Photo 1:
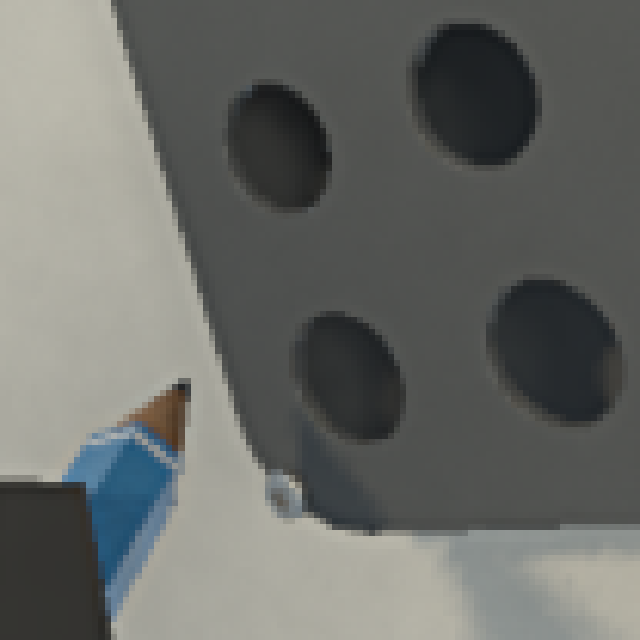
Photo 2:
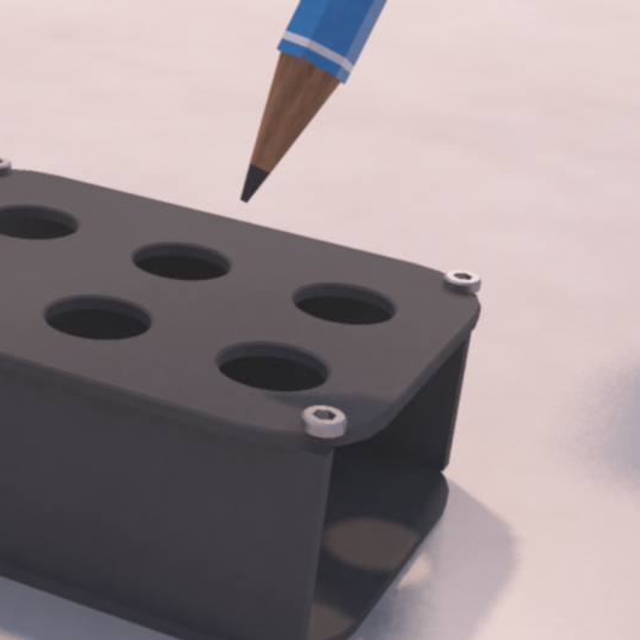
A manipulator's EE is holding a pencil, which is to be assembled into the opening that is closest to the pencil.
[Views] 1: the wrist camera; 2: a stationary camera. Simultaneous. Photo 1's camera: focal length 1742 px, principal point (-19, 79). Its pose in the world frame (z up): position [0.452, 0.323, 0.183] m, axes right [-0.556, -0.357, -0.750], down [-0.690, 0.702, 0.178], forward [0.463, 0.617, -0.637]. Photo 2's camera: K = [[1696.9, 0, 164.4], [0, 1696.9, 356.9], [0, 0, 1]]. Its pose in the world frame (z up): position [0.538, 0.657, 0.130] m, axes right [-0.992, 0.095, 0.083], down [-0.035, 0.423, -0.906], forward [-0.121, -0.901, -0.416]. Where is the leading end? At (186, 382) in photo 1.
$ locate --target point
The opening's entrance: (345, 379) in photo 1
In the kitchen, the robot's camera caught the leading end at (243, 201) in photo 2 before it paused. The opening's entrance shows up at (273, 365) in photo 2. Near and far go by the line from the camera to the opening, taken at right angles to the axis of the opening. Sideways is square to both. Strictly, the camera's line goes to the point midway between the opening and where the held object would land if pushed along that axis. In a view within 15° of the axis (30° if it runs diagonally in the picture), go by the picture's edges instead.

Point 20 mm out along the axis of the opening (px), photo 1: (227, 434)
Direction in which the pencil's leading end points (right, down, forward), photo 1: [0.36, -0.27, 0.89]
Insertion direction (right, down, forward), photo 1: [0.75, -0.18, 0.64]
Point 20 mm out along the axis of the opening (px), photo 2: (290, 226)
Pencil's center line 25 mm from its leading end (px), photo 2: (330, 27)
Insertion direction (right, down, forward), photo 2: [-0.08, 0.91, 0.42]
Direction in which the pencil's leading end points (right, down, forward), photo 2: [-0.44, 0.89, 0.11]
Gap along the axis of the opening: 22.3 mm
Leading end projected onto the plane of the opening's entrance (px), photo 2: (226, 356)
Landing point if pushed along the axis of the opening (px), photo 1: (320, 325)
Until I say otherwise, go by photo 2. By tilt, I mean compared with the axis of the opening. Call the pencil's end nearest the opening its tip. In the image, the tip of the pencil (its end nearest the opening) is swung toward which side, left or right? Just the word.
left
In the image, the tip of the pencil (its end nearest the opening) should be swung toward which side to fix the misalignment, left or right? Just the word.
right
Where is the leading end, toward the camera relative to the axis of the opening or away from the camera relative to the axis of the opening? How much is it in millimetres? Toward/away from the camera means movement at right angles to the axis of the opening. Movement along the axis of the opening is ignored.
Away, 1.2 mm
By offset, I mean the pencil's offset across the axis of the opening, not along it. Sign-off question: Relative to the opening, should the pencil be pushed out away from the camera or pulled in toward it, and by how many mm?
In toward the camera, 1.2 mm
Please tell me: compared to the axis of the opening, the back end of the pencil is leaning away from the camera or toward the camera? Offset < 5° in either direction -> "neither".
Away
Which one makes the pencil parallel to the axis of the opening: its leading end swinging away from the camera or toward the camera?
Away
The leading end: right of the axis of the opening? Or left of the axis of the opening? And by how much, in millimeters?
Left, 6.4 mm
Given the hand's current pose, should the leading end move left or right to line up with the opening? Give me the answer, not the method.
Right
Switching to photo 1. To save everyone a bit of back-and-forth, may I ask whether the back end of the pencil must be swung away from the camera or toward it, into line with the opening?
Away
